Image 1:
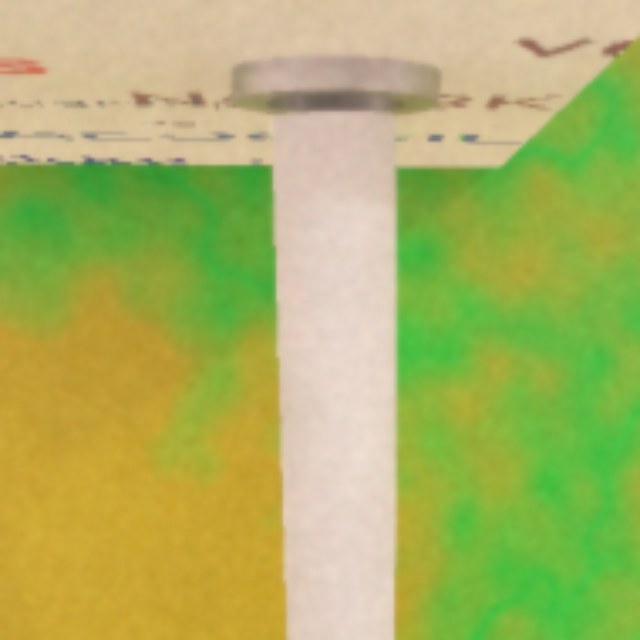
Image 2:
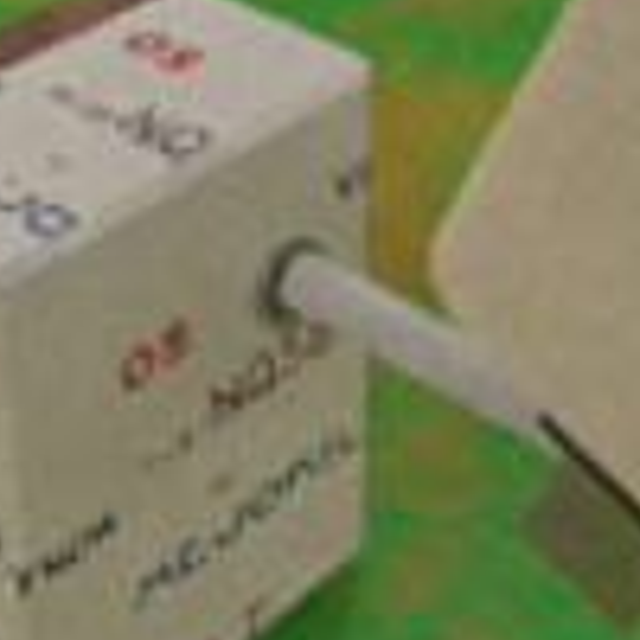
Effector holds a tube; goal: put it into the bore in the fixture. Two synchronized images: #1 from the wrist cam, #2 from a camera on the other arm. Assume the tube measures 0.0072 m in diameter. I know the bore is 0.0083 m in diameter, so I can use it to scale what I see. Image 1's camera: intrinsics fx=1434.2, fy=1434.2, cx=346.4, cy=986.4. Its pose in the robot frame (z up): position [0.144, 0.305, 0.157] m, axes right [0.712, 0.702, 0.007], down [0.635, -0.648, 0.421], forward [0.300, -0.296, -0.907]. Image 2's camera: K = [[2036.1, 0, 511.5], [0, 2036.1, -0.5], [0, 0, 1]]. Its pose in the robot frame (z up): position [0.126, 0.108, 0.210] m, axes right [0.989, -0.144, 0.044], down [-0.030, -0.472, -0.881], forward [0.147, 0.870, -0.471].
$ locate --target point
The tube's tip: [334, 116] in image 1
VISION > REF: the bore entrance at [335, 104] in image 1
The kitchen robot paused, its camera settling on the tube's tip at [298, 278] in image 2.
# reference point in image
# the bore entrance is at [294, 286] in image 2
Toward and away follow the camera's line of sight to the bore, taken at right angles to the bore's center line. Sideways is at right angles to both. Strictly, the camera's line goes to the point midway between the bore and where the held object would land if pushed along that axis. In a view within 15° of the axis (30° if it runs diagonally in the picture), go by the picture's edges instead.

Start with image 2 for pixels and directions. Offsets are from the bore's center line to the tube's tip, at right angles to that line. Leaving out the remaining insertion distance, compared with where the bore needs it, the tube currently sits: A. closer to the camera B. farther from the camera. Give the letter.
A

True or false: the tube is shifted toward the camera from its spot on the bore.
True

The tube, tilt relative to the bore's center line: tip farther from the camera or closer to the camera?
Closer

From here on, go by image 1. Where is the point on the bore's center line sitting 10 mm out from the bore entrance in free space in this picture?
[335, 294]

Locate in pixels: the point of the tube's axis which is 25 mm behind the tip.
[339, 562]

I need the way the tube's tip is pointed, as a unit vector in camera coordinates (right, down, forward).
[-0.01, -0.89, -0.45]

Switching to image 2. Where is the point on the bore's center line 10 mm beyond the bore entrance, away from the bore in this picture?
[355, 318]

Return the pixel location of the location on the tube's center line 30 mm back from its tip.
[493, 385]

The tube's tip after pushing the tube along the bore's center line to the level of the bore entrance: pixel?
[294, 275]

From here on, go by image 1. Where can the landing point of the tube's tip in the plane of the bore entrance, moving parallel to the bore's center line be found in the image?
[334, 100]

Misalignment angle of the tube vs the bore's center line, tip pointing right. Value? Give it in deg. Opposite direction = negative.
-1
